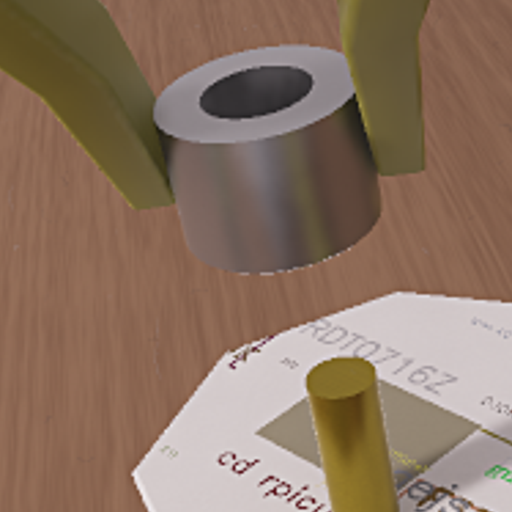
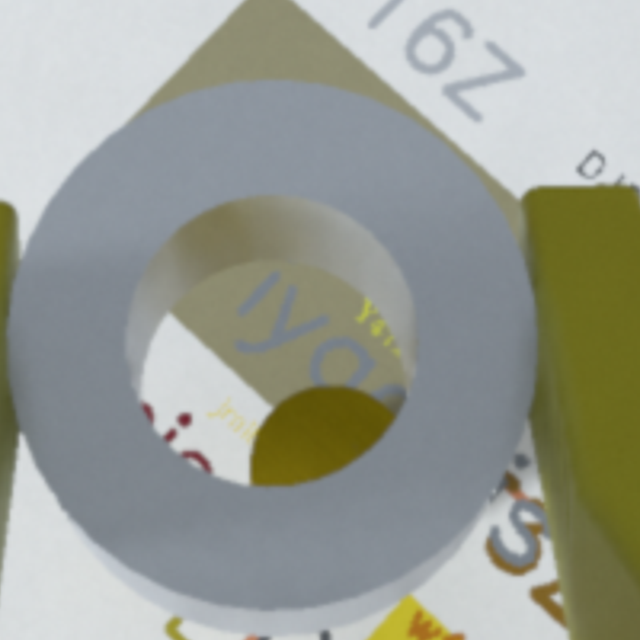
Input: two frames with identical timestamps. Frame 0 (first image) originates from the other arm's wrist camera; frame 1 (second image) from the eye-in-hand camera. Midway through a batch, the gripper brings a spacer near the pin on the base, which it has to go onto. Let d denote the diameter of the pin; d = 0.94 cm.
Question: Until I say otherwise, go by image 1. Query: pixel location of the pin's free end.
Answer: (340, 376)
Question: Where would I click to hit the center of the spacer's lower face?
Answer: (283, 218)
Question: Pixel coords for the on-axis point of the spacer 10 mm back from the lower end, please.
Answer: (268, 147)
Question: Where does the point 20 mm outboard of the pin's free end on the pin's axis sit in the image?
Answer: (314, 243)
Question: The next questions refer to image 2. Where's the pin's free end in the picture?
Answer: (331, 466)
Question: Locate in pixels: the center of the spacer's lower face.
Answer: (273, 391)
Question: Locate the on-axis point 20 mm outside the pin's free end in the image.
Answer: (336, 407)
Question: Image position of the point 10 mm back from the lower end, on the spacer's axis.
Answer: (272, 362)
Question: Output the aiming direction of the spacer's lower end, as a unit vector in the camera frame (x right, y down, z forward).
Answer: [0.01, 0.29, 0.96]
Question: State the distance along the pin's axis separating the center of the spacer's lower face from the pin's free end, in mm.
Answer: 23.9
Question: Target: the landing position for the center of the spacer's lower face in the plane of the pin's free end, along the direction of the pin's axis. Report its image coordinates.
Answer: (275, 464)
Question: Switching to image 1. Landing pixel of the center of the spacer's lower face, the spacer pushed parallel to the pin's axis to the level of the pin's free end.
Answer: (316, 378)
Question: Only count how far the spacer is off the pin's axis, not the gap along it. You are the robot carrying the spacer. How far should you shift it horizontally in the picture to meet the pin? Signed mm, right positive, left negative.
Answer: +3.1 mm
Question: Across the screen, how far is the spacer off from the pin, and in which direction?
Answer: 3.1 mm to the left
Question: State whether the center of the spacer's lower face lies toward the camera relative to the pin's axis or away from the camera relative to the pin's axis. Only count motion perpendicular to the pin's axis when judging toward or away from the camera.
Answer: Away
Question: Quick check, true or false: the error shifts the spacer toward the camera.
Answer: False
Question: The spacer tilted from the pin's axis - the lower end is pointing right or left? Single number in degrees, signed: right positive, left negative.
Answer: 0.4
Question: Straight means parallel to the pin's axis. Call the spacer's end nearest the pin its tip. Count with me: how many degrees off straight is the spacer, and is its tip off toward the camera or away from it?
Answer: 2.1 degrees, away from the camera.
